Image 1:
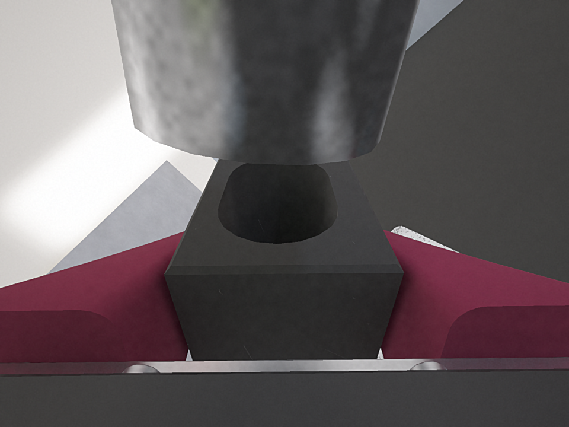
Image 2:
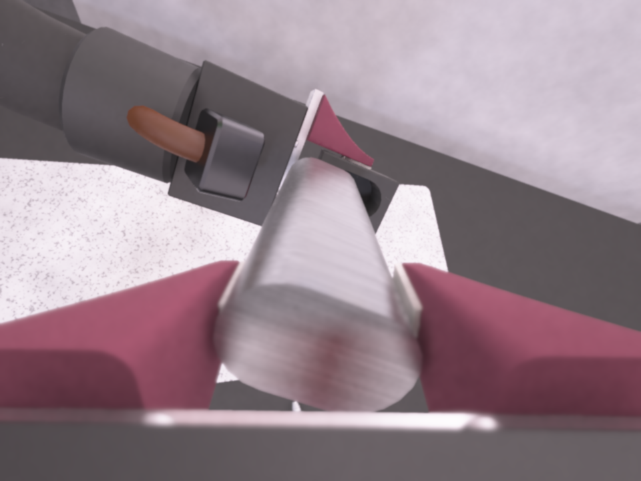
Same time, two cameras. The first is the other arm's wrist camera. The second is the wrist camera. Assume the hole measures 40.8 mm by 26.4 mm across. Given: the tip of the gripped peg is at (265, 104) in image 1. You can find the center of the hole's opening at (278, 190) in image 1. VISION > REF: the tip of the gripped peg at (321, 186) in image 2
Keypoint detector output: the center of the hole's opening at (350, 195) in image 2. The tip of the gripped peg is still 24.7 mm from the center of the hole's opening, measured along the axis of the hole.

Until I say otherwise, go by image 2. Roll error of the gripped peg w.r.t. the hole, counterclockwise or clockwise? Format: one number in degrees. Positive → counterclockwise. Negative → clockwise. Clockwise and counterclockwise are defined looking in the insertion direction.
-1

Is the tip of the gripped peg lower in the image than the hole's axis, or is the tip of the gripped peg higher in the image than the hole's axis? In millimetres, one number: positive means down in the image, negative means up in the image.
-9.1

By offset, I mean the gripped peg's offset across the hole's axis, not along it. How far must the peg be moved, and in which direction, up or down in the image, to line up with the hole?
9.1 mm down

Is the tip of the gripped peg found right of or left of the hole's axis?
Left

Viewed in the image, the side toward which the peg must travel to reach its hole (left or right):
Right

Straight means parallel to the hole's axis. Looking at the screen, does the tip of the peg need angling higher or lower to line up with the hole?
Lower

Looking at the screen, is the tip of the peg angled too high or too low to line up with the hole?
Too high

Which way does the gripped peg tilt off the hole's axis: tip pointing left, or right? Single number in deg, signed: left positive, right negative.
-1

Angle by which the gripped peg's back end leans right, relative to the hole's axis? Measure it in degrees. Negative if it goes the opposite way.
-1

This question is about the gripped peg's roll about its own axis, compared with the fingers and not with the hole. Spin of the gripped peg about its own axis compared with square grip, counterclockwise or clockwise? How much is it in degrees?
23° clockwise
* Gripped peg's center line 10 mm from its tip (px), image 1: (271, 13)
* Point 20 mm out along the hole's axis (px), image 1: (276, 103)
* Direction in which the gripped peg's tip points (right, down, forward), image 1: [-0.10, 0.84, 0.53]
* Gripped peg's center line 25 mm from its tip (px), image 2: (321, 198)
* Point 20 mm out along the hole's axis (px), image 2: (354, 200)
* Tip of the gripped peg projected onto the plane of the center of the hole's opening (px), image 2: (320, 180)
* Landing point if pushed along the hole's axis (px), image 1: (271, 247)
